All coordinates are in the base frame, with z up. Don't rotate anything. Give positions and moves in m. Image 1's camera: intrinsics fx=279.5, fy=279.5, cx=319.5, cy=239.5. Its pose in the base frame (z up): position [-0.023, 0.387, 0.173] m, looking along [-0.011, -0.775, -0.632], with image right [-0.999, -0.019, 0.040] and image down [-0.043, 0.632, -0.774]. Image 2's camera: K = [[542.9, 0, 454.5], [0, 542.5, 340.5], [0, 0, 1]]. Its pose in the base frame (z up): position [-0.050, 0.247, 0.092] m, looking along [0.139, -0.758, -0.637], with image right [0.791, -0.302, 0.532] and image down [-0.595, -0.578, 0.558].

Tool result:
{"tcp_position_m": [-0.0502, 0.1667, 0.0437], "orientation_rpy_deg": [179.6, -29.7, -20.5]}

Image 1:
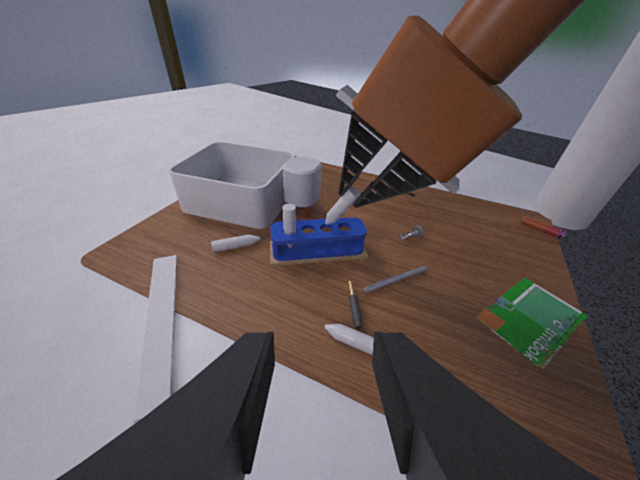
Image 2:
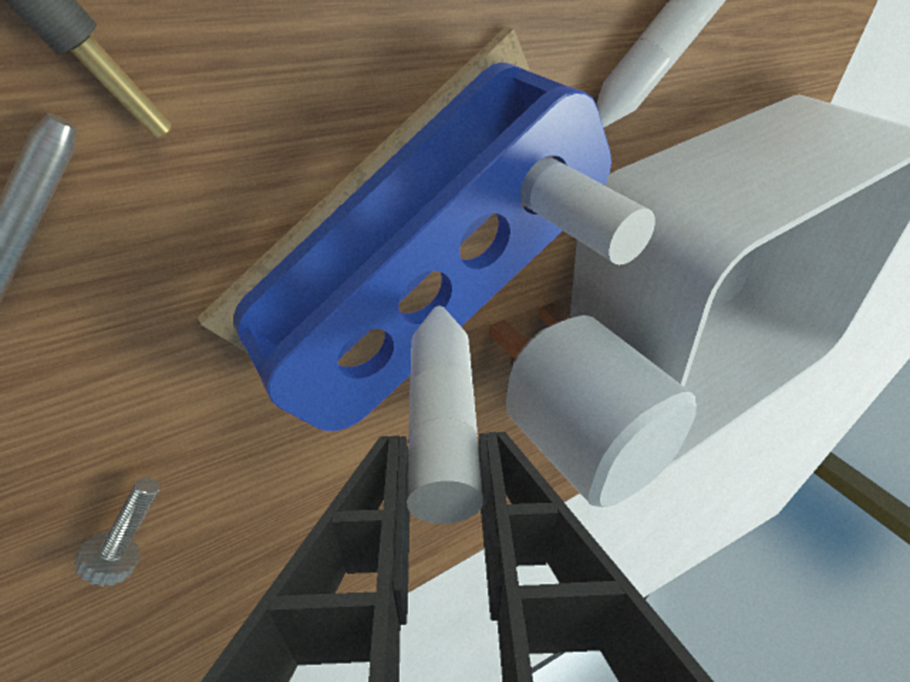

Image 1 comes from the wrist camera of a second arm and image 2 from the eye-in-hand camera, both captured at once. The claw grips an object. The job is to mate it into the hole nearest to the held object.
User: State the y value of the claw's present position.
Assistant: 0.1667 m
